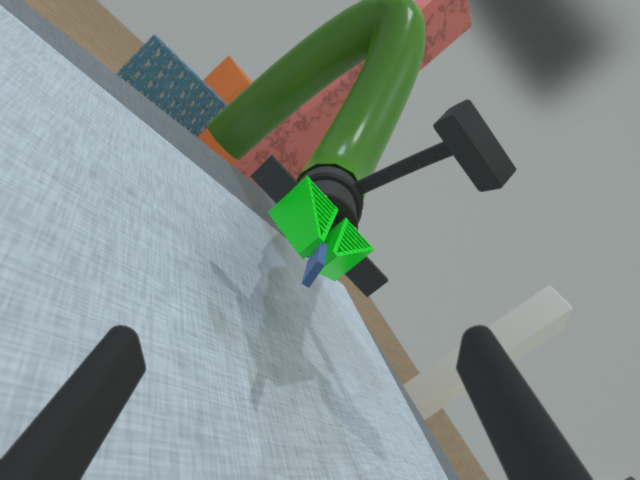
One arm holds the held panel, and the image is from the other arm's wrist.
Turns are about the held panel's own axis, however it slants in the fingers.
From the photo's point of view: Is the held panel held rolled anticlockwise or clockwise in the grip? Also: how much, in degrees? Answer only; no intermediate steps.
15° anticlockwise
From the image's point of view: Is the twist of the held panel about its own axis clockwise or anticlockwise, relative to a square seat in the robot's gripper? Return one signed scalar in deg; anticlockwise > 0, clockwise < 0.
15
